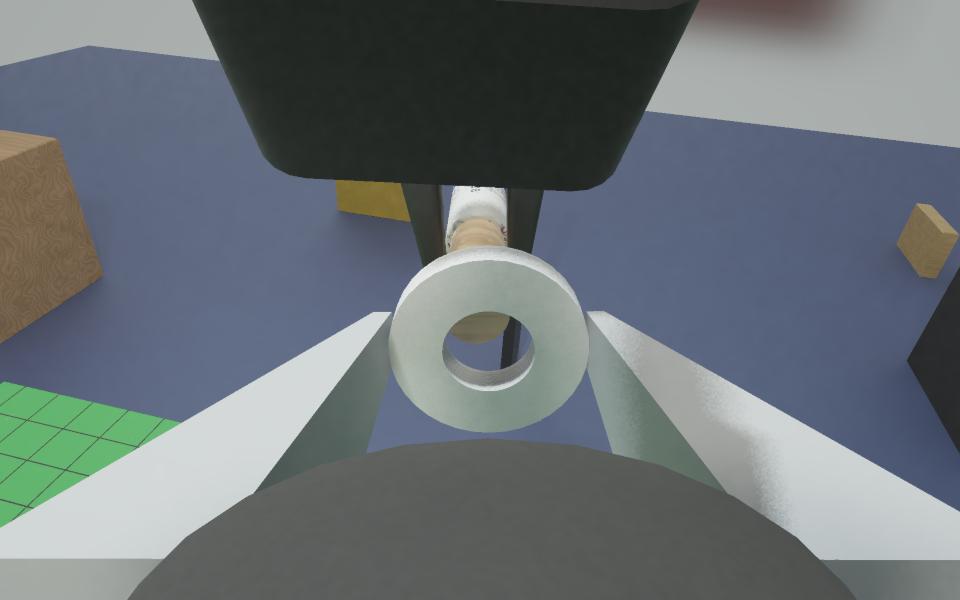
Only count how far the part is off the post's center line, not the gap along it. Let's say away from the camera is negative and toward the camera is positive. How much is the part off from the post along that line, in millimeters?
-4.5 mm

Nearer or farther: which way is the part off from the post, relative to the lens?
Farther

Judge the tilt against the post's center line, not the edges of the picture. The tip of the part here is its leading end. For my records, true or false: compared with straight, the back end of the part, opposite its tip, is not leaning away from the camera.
True

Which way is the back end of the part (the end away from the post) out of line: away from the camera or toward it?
Toward it

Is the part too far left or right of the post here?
right
